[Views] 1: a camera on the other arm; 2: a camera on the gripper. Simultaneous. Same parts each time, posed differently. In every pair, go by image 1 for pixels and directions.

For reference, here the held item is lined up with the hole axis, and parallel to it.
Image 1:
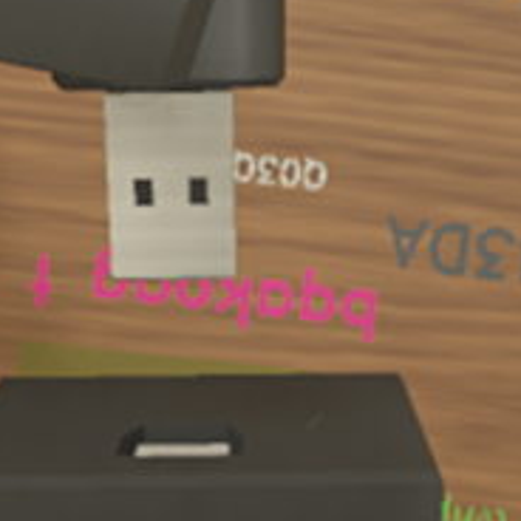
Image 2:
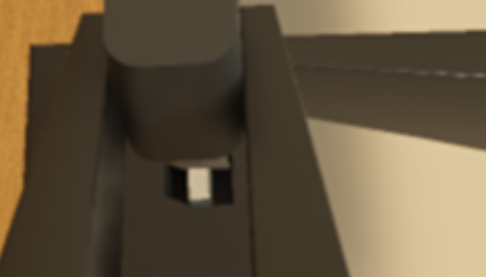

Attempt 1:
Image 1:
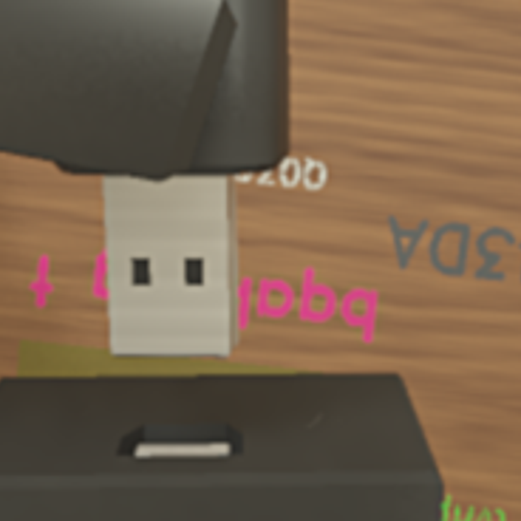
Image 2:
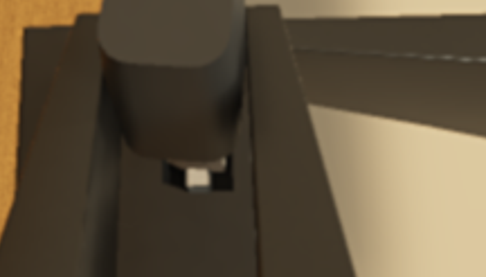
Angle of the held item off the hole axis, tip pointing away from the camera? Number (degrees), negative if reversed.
0
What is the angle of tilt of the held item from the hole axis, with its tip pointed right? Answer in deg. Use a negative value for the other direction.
0
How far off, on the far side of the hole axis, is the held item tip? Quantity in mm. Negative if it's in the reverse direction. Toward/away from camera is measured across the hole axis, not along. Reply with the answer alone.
0
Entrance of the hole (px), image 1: (182, 438)
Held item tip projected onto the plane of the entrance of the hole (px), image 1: (182, 438)

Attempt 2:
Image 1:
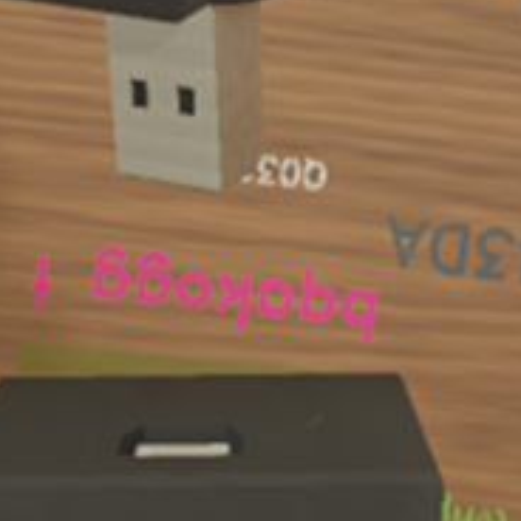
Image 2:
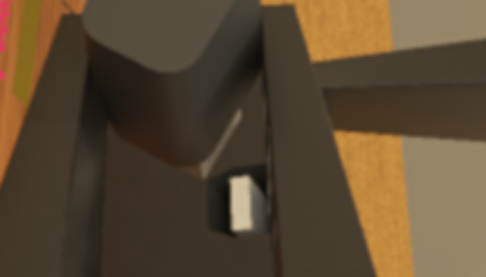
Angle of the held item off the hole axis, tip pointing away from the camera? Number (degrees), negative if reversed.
14
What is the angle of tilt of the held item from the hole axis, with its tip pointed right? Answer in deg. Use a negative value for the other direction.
2
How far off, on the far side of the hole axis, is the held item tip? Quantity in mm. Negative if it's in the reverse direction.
0
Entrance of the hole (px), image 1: (182, 438)
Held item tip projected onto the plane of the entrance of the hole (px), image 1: (206, 438)

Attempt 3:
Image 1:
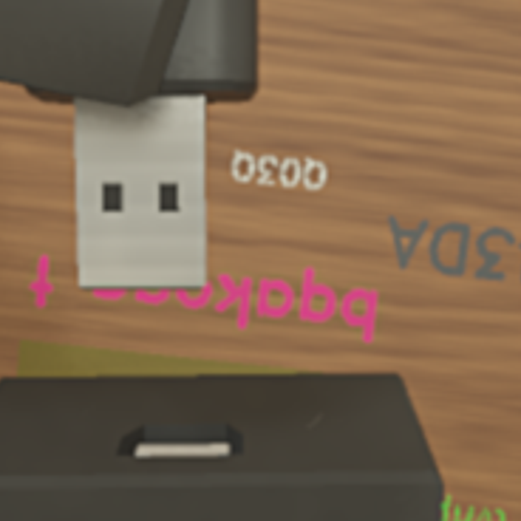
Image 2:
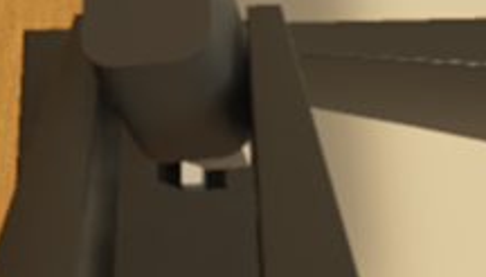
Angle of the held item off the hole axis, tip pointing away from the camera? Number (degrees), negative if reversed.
-7
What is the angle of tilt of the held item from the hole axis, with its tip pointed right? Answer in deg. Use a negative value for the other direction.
-1
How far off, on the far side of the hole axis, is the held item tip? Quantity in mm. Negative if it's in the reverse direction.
-3
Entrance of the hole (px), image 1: (182, 438)
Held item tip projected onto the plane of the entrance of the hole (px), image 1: (152, 451)

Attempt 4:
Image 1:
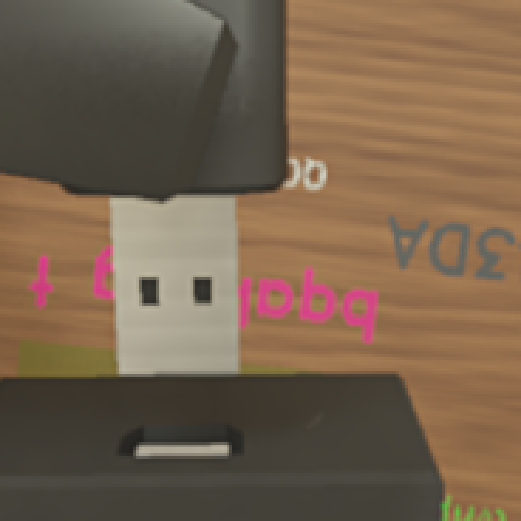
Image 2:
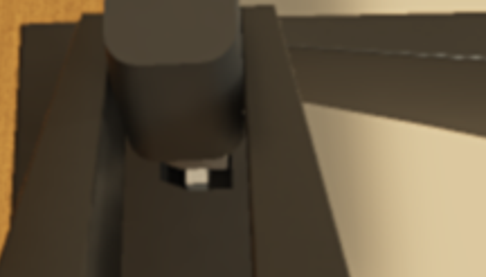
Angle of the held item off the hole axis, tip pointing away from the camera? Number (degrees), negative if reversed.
0
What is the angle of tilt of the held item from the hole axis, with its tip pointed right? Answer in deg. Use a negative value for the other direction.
0
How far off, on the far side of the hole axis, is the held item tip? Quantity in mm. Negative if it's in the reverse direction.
0
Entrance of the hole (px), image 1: (182, 438)
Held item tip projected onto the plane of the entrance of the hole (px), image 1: (183, 438)
